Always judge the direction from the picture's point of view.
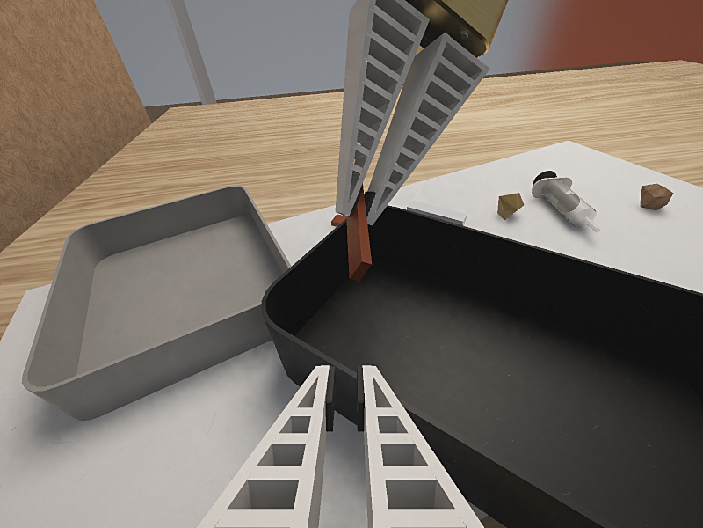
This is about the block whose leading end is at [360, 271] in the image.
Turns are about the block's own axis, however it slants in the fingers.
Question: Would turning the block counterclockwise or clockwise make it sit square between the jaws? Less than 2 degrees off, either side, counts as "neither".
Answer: clockwise
